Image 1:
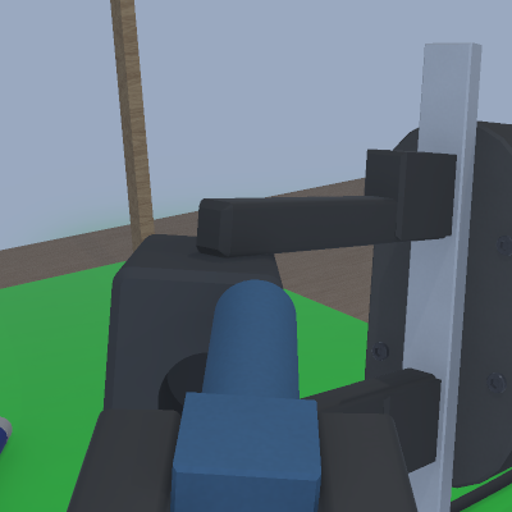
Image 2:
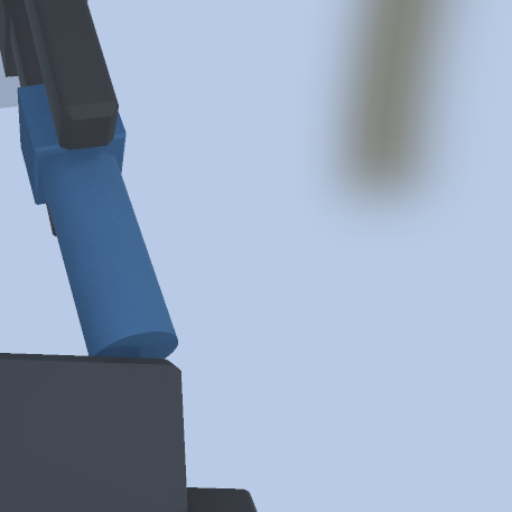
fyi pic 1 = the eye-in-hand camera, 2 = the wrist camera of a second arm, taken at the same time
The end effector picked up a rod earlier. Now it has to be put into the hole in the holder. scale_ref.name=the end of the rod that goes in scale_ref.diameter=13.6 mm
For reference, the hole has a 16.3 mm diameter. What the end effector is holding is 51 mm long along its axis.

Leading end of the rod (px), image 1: (255,317)
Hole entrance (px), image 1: (206,401)
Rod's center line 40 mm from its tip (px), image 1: (245,473)
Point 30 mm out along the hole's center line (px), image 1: (198,472)
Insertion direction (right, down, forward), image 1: [-0.06, 0.00, 1.00]
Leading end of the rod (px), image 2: (135,353)
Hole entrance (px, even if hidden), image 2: (36,379)
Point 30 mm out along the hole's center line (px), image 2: (46,219)
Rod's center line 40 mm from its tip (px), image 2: (73,153)
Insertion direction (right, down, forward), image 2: [-0.02, 0.84, -0.55]
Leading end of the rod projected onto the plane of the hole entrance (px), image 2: (135,365)
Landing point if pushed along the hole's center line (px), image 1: (255,315)
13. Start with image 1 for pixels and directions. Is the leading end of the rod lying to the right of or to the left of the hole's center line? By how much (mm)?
Right, 8.0 mm
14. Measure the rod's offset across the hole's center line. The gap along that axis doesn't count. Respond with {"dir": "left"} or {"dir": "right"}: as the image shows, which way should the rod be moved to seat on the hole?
{"dir": "left"}
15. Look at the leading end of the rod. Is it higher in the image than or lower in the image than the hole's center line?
Higher
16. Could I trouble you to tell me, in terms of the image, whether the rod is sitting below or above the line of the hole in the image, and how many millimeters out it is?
Above, 14.3 mm
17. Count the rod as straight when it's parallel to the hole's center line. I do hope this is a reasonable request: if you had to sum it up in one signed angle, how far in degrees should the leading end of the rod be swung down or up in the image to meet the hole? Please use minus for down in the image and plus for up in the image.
-15°
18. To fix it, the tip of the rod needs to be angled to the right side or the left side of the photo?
It needs to be angled to the left side.
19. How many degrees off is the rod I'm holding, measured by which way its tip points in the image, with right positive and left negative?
3°
